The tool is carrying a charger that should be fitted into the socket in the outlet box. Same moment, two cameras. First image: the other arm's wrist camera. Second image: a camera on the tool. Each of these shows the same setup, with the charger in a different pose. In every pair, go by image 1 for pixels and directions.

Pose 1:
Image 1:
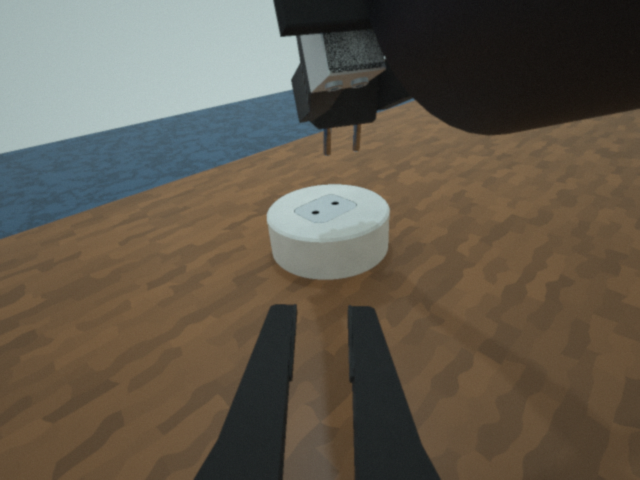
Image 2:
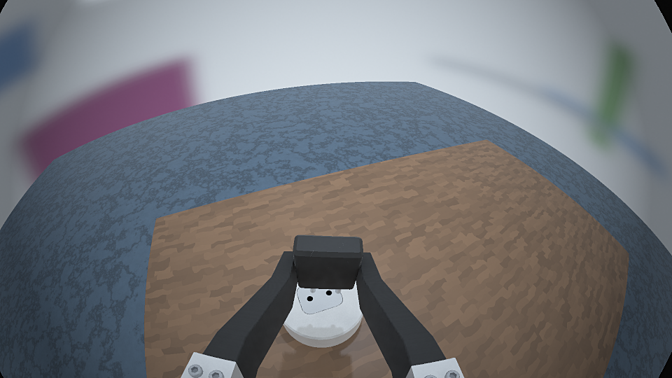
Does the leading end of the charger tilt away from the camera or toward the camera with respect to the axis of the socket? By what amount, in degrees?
away, 4°

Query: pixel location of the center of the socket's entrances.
[325, 207]

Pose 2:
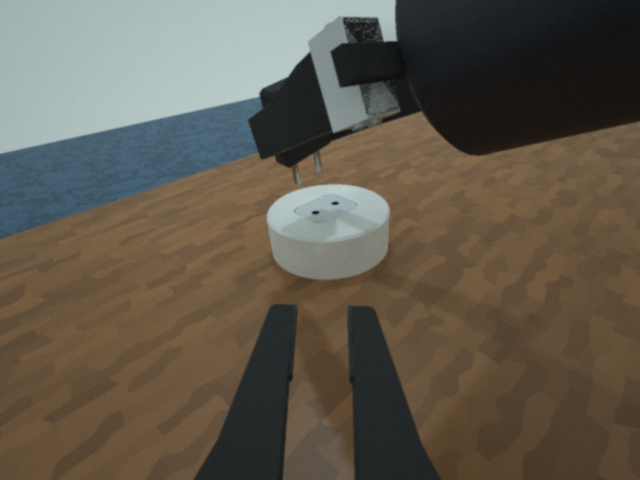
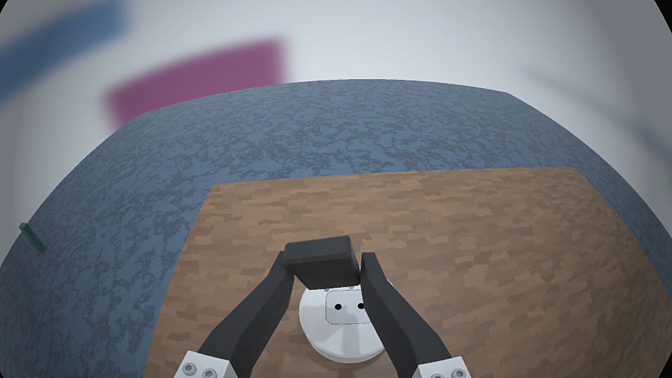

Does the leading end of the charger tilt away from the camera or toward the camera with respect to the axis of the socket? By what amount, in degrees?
away, 12°

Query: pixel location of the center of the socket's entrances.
[325, 207]
